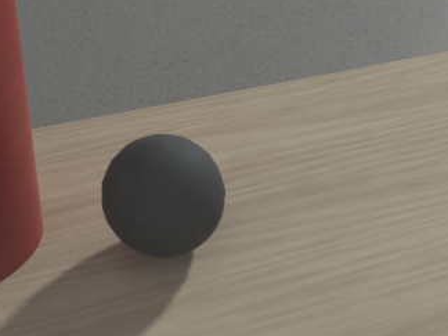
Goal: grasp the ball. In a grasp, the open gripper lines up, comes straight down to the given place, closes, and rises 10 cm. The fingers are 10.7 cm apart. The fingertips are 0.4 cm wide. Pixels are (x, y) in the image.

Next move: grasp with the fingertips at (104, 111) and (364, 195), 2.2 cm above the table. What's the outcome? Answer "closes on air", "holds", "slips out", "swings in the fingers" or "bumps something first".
closes on air
